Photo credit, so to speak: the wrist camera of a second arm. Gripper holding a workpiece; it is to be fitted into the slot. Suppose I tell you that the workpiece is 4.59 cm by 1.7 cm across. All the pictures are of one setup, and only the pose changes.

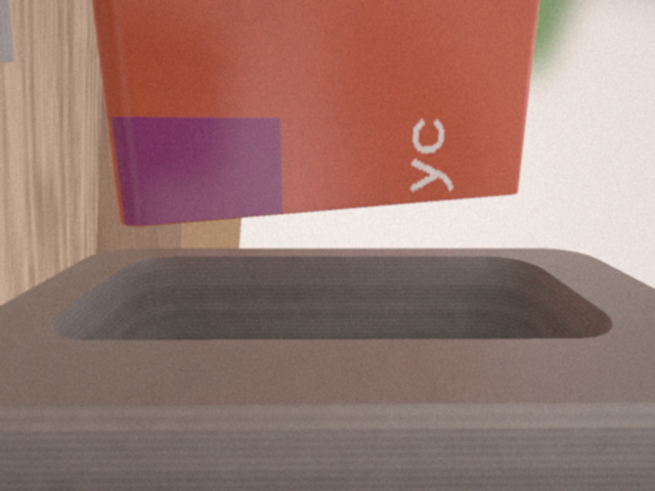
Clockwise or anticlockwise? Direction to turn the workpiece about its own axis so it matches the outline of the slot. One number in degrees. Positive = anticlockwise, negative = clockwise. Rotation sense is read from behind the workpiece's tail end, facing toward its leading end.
-24
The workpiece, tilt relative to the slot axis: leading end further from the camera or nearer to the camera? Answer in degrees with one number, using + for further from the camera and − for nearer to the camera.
0
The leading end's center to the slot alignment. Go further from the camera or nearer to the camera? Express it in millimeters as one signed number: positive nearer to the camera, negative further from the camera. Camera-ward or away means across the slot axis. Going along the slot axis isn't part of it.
6.8
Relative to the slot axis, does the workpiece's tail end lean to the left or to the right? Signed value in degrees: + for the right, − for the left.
0
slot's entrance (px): x=334, y=288
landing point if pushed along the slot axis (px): x=330, y=268
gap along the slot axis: 9.3 mm

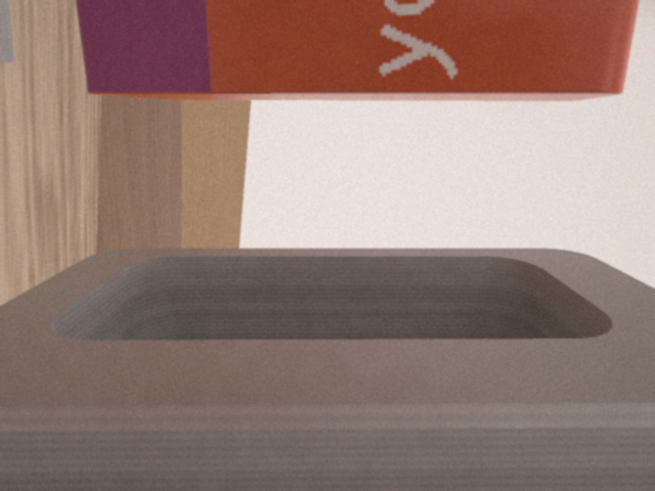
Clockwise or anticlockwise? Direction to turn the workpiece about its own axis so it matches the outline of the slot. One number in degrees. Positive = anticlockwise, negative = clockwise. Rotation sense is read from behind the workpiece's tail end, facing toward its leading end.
16
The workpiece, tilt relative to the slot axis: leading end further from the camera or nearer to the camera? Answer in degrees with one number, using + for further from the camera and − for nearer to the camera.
1
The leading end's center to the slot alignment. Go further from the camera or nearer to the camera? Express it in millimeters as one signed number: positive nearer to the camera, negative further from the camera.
-0.7
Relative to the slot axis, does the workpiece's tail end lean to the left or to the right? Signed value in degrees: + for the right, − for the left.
0
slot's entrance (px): x=334, y=288
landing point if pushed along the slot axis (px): x=336, y=290
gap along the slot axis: 20.2 mm

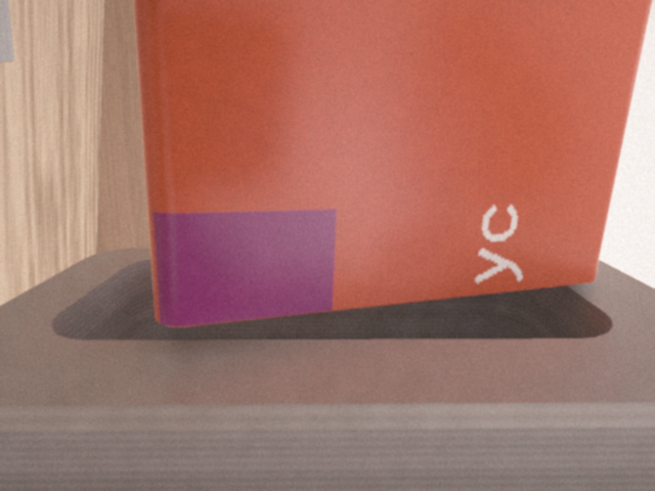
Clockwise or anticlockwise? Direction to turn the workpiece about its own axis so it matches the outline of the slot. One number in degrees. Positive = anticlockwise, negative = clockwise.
-19
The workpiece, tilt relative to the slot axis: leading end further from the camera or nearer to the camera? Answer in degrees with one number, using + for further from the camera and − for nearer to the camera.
0
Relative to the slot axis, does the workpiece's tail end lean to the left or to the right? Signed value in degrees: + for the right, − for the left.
2
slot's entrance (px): x=334, y=288
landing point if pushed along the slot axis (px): x=381, y=288
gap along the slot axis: 1.9 mm

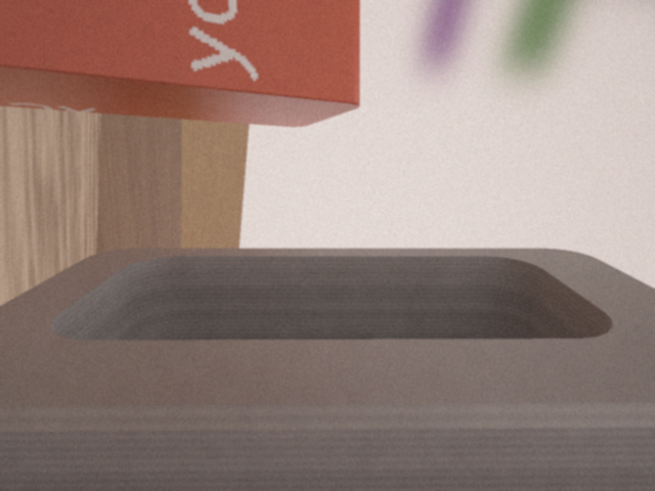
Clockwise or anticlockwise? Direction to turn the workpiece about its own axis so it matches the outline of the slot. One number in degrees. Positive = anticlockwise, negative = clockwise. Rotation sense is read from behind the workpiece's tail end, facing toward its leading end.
-27
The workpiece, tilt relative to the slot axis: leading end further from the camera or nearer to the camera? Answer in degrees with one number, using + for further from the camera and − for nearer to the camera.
-9
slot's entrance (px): x=334, y=288
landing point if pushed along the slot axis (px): x=136, y=296
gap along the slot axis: 19.8 mm

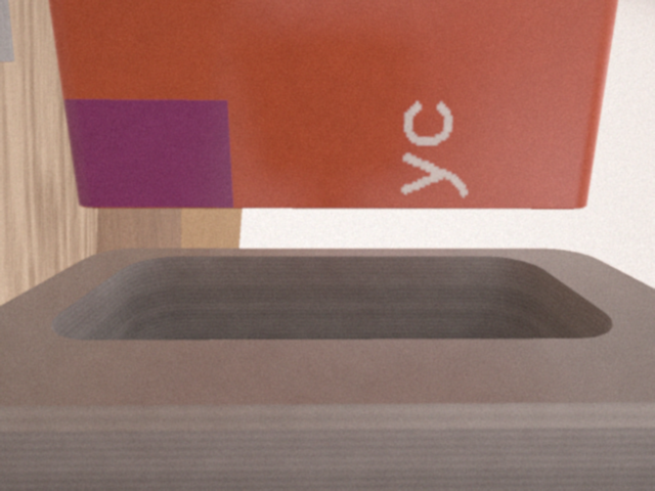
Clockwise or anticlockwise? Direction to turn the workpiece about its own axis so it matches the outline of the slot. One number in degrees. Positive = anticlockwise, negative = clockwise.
0
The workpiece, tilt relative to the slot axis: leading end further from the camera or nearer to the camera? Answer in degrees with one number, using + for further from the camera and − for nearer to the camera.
0
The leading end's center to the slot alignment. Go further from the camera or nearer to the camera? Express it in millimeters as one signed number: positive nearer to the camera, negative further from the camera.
0.0
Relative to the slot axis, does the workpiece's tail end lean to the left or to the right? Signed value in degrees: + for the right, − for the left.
0
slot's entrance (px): x=334, y=288
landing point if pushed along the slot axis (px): x=334, y=288
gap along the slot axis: 10.6 mm

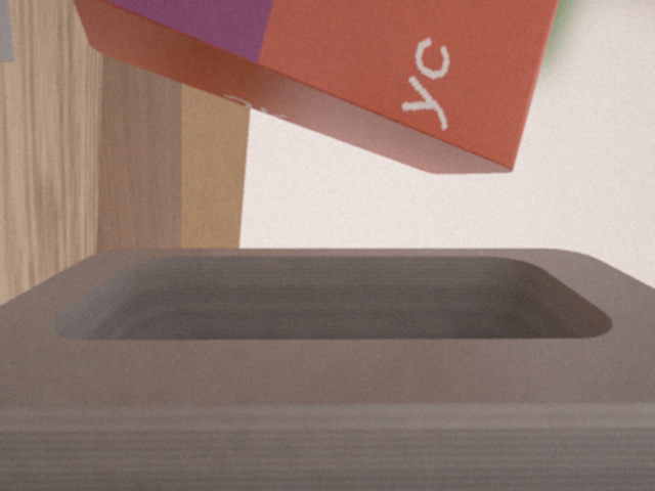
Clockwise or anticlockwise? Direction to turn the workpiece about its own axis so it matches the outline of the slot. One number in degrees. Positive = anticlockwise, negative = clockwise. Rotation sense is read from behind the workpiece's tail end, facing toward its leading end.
-22
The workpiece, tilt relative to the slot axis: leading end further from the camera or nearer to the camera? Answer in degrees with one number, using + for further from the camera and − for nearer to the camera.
-14
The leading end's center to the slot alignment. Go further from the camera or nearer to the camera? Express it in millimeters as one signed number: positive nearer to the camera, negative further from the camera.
4.5
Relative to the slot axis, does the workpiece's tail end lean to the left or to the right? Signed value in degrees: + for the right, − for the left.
15
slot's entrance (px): x=334, y=288
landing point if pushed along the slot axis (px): x=316, y=274
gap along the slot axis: 18.6 mm

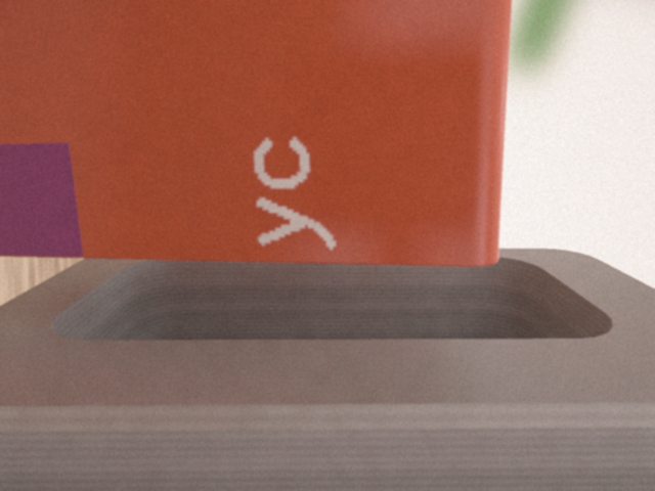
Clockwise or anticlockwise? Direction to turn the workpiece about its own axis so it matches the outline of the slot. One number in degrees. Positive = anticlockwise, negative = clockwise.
10
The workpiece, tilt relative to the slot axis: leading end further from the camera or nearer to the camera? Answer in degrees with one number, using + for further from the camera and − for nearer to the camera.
-4
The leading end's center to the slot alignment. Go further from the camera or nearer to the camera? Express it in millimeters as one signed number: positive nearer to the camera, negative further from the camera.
-4.7
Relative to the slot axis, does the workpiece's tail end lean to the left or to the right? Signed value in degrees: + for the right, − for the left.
-1
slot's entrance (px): x=334, y=288
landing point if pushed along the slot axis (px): x=235, y=309
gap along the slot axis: 7.1 mm
